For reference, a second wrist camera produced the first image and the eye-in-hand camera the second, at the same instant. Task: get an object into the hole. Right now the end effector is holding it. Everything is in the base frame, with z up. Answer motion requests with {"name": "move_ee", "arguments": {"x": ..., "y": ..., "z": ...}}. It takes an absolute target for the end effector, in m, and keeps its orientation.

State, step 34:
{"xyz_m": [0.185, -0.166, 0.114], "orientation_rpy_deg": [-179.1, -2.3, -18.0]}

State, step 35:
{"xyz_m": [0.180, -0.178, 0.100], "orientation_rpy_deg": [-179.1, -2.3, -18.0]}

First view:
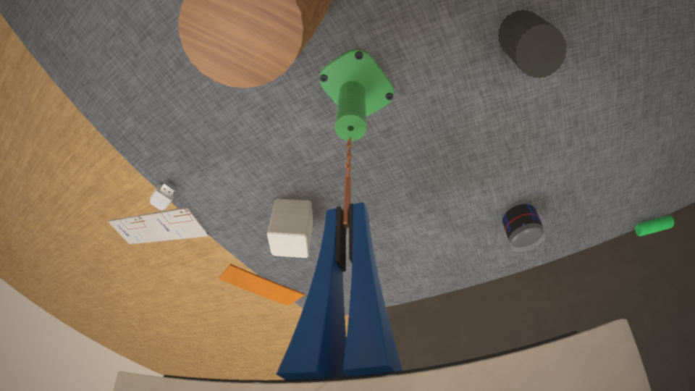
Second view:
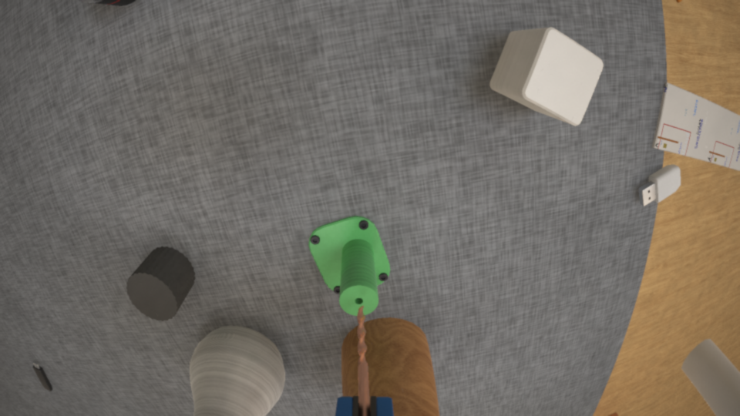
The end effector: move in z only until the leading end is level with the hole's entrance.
{"name": "move_ee", "arguments": {"x": 0.180, "y": -0.178, "z": 0.093}}
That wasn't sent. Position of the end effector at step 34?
[0.185, -0.166, 0.114]
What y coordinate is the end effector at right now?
-0.178
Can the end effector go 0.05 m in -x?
{"name": "move_ee", "arguments": {"x": 0.130, "y": -0.178, "z": 0.100}}
